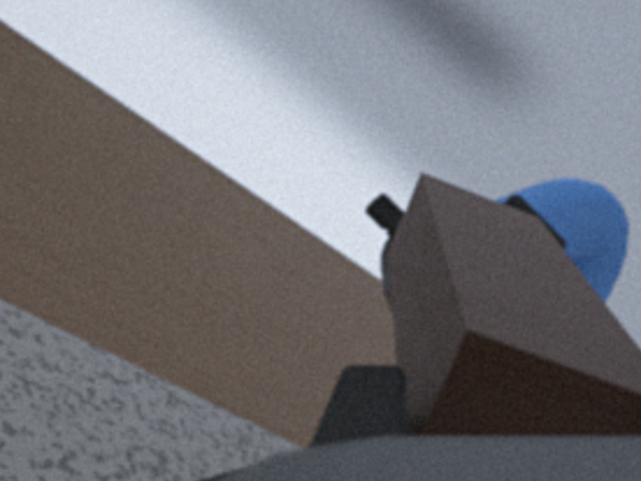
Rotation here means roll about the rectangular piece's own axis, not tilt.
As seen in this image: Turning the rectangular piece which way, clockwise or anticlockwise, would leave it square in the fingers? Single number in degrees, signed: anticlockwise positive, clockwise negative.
22

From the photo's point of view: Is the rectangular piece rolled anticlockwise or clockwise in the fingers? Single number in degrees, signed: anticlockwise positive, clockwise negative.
-22
